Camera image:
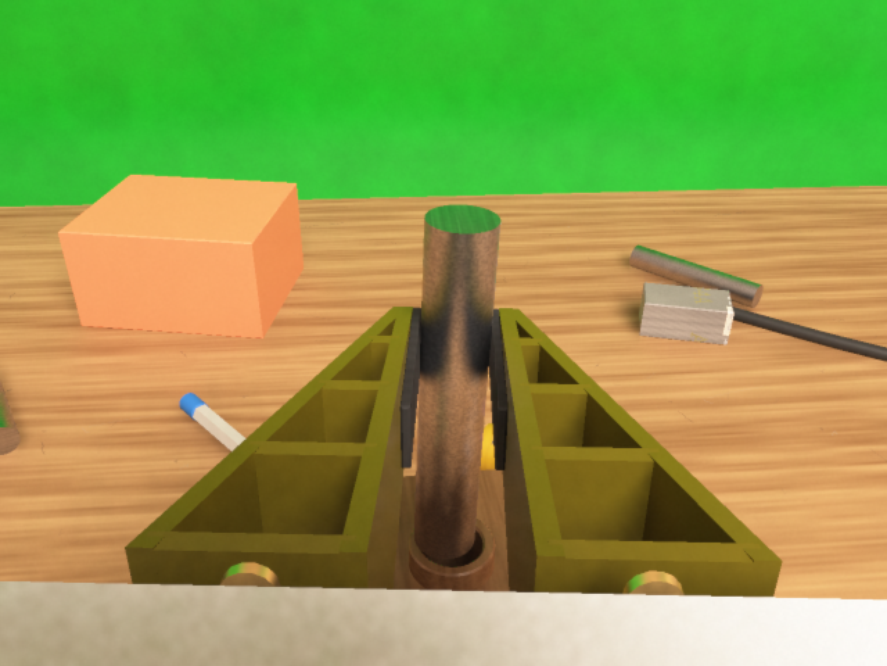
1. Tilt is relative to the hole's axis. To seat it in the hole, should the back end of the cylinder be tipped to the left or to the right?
left
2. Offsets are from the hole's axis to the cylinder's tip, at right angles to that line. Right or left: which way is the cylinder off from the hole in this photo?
It's off to the left.
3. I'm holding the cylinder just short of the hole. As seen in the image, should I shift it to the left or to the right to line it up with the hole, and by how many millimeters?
To the right, 1.6 mm
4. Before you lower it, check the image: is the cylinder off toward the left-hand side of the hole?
Yes
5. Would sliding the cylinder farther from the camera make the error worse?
No
